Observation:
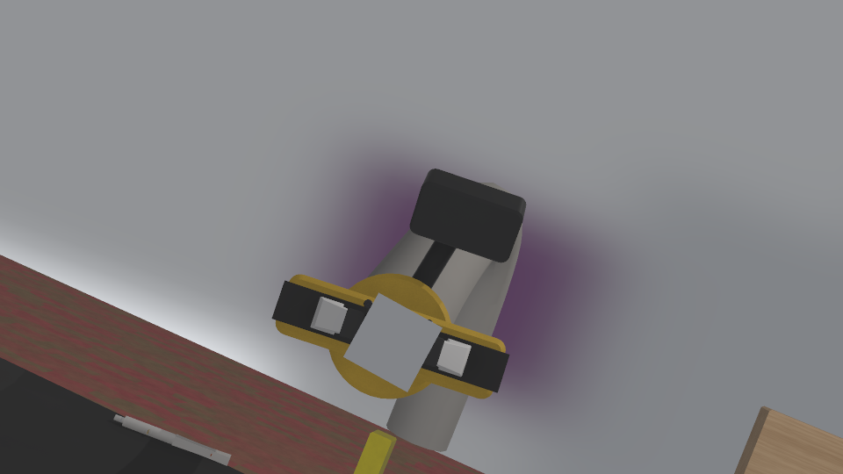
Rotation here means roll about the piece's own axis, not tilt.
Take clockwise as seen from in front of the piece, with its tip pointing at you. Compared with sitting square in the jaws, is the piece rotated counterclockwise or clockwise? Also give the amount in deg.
clockwise, 11 deg
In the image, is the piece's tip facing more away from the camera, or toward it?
toward
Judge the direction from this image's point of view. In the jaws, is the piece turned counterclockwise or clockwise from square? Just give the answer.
clockwise
